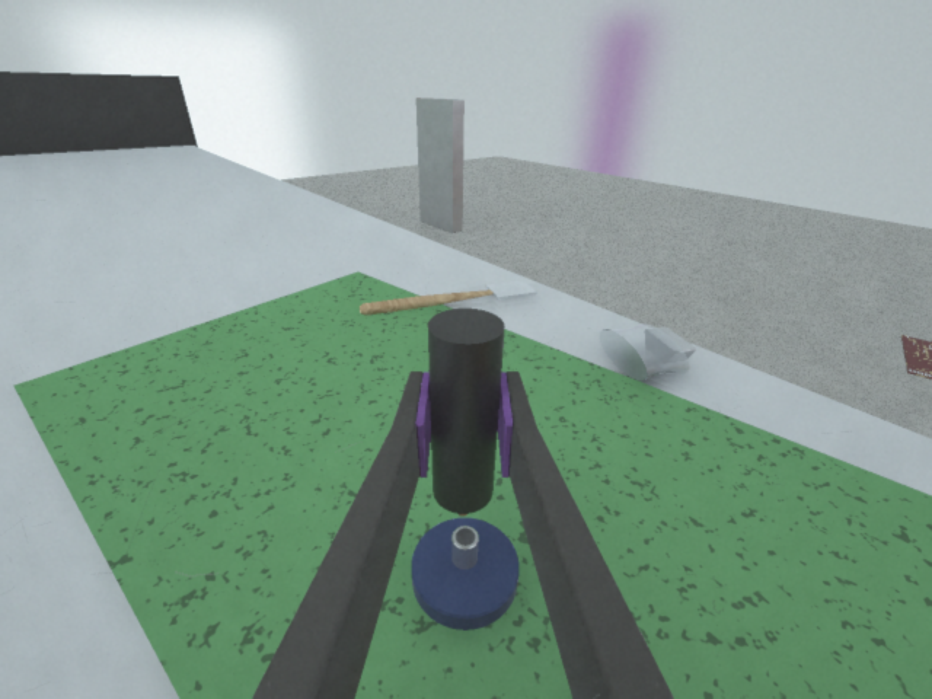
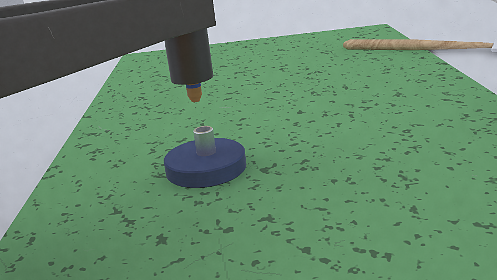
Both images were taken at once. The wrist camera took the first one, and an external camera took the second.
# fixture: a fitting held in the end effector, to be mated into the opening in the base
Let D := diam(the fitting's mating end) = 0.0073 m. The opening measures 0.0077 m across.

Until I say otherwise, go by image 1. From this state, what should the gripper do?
Shift the fitting 1.3 mm to the right and 1.0 mm away from the viewer. Then guide it straight in.
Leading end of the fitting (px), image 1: (462,511)
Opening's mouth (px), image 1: (465,536)
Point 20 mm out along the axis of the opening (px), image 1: (466,500)
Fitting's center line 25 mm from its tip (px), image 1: (463,461)
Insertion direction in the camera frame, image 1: [-0.02, 0.86, 0.51]
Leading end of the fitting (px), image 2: (195,101)
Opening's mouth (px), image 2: (203,129)
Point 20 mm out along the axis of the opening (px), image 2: (197,91)
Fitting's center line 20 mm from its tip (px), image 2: (189,61)
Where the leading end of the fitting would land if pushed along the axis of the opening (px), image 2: (199,129)
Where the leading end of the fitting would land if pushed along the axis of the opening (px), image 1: (461,538)
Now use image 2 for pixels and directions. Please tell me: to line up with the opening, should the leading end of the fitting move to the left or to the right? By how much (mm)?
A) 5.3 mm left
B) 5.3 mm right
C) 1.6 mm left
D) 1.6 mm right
D
